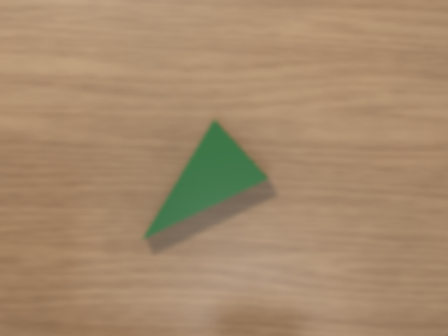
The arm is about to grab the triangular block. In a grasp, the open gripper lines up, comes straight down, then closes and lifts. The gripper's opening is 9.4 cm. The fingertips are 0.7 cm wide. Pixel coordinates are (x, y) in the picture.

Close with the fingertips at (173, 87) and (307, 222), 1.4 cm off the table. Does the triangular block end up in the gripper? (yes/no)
yes
